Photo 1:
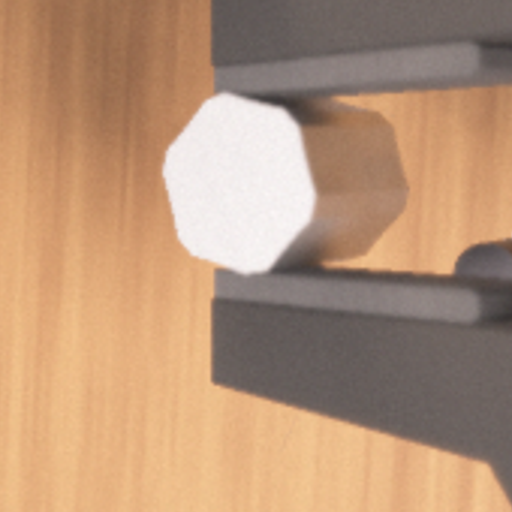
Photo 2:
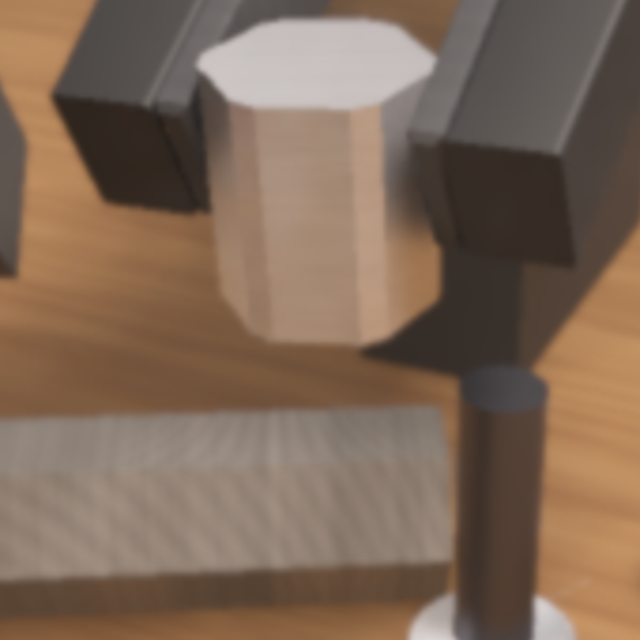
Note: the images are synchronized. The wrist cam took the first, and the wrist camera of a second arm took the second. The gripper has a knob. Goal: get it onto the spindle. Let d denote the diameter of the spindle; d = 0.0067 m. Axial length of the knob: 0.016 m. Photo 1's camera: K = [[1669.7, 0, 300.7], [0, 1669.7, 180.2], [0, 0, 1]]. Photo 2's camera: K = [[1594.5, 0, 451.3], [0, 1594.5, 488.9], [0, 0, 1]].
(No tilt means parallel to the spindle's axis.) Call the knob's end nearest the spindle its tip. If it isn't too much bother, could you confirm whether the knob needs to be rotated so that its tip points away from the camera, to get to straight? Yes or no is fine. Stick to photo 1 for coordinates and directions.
Yes
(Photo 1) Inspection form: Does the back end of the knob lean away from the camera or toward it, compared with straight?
The back end leans 3.6° away from the camera.
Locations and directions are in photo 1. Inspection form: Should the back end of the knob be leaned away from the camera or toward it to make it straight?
The back end should be leaned 3.6° toward the camera.
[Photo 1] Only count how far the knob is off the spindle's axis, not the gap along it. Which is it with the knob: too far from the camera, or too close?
Too far from the camera, 8 mm.
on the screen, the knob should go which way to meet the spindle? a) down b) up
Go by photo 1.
a
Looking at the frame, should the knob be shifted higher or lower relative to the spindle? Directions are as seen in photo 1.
Lower
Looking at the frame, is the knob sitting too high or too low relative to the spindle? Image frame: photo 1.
Too high
